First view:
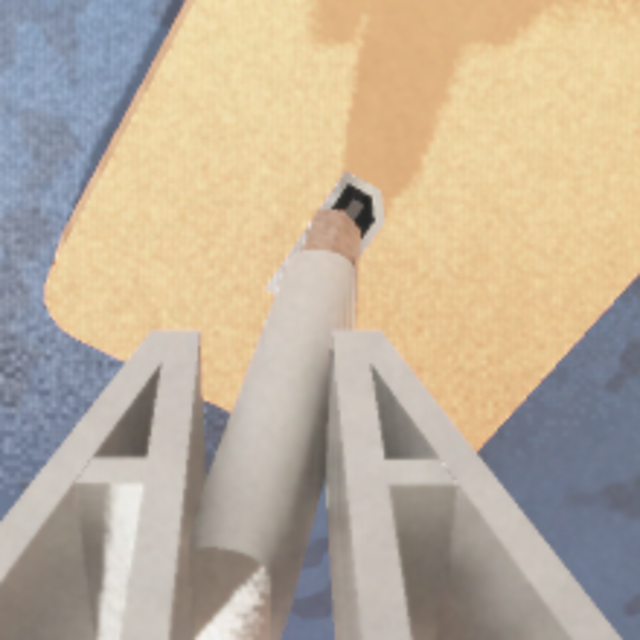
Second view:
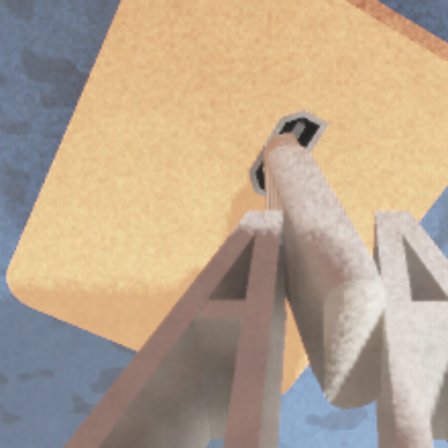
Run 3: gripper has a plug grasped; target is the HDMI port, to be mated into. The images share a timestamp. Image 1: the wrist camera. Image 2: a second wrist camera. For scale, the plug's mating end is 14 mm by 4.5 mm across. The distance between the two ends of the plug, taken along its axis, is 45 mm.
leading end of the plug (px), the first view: [337, 267]
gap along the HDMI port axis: 6.1 mm
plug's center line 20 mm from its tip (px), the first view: [298, 392]
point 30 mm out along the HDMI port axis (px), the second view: [272, 266]
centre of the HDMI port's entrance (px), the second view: [283, 155]
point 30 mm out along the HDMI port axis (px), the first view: [345, 409]
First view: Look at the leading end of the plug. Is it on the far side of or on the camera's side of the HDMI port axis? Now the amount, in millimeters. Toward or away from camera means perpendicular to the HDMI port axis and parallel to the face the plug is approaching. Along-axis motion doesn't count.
0.7 mm to the camera's side
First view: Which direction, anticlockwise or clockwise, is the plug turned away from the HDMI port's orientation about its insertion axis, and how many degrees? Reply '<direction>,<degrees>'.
anticlockwise,30
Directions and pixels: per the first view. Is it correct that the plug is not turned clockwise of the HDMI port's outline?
Yes
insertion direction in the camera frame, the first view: [0.02, -0.59, 0.81]
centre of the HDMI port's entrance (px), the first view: [330, 246]
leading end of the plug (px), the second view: [279, 178]
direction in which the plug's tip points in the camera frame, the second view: [-0.20, -0.47, 0.86]
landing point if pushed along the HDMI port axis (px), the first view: [334, 239]
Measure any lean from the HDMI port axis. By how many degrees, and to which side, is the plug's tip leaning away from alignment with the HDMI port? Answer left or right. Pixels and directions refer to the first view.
13 degrees, right
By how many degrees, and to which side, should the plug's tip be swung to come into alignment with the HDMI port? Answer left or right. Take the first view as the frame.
13 degrees, left
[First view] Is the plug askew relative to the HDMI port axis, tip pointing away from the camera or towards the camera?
towards
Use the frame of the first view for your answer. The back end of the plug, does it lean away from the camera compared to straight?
Yes
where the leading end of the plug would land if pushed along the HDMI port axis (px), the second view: [281, 159]
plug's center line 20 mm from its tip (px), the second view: [305, 236]
